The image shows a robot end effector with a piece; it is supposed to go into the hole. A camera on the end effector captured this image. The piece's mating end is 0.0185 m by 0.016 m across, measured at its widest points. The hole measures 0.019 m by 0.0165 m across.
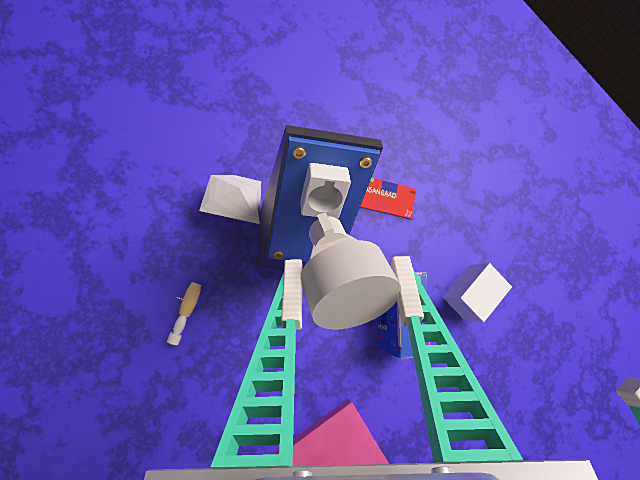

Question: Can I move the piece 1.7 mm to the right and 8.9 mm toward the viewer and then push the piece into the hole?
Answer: Not yet. Swing the piece's rear end 12 deg to the left and 3 deg away from the viewer, pivoting on its tip. Turn it 22 deg clockwise, as seen from its rear end. Then make that move, and guide it straight in.

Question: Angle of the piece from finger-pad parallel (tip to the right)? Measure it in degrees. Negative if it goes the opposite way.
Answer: -15
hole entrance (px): x=325, y=199
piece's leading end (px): x=324, y=229
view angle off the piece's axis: 44 deg
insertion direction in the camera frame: [-0.06, -0.74, 0.67]
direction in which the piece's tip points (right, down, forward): [-0.26, -0.66, 0.70]
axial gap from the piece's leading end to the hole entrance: 11.0 mm
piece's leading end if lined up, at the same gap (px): x=327, y=215
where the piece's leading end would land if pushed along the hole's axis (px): x=323, y=213
